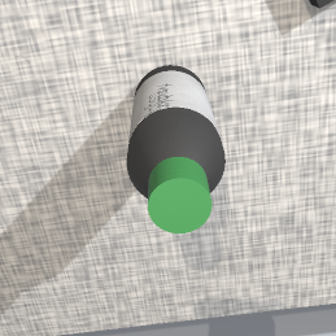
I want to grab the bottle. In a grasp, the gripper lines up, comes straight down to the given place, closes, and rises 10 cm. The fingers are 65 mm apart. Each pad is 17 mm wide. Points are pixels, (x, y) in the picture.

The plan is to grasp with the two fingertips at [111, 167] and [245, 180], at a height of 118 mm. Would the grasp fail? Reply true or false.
false
